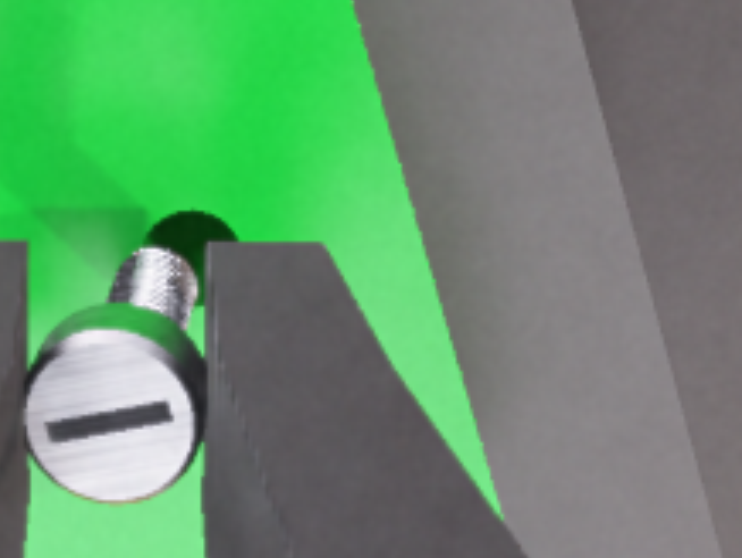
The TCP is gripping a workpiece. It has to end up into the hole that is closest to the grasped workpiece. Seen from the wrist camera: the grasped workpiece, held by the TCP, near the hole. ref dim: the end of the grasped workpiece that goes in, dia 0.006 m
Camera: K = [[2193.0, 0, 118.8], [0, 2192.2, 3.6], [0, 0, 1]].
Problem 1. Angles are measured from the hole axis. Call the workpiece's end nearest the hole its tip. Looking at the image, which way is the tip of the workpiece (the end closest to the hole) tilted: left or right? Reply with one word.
right

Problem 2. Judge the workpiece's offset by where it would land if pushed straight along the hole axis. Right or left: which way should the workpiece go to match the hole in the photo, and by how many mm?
Right, 2.4 mm

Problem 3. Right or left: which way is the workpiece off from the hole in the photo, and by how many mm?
Left, 2.4 mm

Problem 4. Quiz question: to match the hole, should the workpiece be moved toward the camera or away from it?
Toward it
